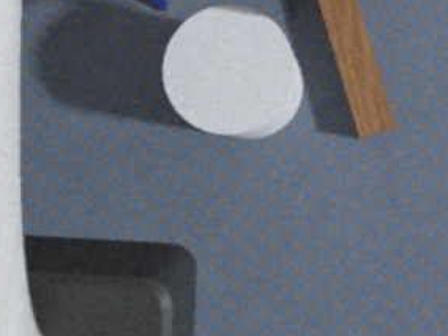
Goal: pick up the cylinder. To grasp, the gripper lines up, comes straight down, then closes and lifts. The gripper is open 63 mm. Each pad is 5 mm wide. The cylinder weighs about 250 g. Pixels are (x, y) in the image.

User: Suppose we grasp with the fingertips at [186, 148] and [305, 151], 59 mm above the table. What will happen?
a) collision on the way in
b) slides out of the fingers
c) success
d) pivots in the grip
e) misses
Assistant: e
